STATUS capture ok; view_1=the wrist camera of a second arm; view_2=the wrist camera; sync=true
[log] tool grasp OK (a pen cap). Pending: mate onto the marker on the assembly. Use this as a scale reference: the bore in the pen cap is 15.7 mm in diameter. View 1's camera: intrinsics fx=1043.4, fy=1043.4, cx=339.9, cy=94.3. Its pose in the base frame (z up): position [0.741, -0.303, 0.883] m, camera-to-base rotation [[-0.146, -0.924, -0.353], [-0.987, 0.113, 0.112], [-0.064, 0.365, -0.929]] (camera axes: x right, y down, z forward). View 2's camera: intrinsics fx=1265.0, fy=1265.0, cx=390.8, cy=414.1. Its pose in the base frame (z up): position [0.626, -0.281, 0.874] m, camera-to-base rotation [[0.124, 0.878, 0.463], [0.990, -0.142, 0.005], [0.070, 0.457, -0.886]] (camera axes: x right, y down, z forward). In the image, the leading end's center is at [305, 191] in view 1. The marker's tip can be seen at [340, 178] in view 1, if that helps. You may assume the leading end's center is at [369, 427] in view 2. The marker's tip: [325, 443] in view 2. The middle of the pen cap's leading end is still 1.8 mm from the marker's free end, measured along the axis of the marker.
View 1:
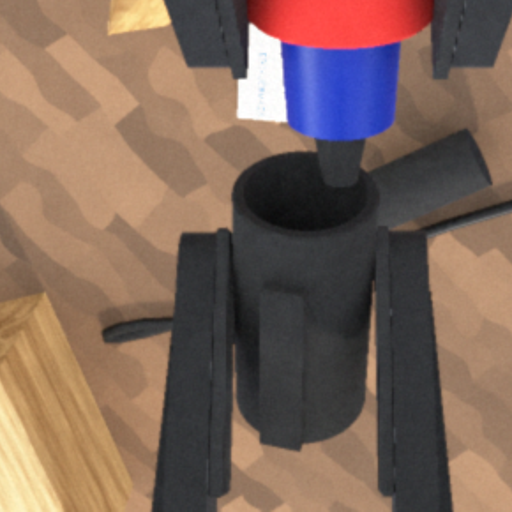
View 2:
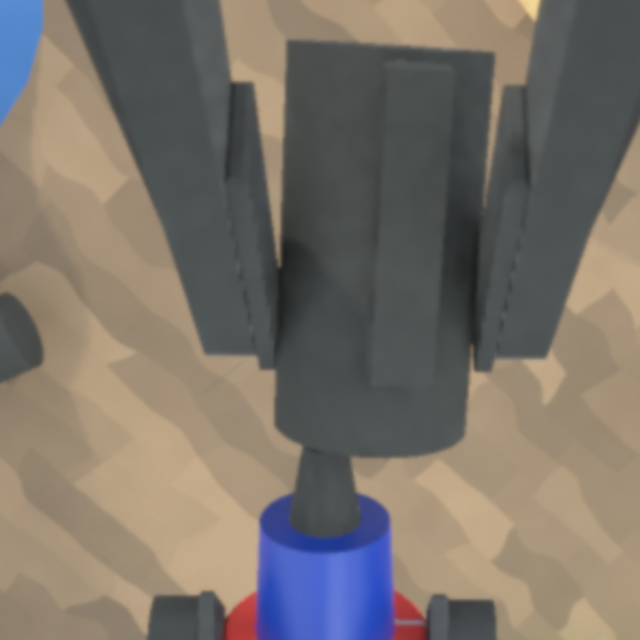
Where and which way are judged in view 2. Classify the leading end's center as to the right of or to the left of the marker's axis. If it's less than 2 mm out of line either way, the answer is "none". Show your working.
Leading end at [369, 427], marker at [325, 443]
Gap along the axis ≈ 1.8 mm
Pushed straight on, it lands at [369, 444]
Its miss has a component of 44.3 px right
Scale that way ≈ 10.21 px/mm
Offset = 44.3 / 10.21 = 4.3 mm
Answer: Right
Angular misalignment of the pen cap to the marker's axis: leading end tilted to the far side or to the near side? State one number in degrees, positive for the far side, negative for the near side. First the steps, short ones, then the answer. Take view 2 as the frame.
If it were straight, the pen cap would be seen about 64° from end-on
It's seen about 72° from end-on
Its back end leans 72 - 64 = 8° to the far side, so its leading end points to the near side
Answer: -8
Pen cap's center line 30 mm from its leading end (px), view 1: [301, 362]
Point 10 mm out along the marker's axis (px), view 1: [340, 247]
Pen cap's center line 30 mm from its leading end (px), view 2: [387, 112]
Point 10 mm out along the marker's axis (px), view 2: [325, 348]
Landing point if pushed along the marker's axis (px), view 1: [305, 179]
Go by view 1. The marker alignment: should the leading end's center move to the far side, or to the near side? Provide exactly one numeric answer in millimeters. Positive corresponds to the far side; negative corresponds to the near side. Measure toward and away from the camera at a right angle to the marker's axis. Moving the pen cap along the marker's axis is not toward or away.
0.0
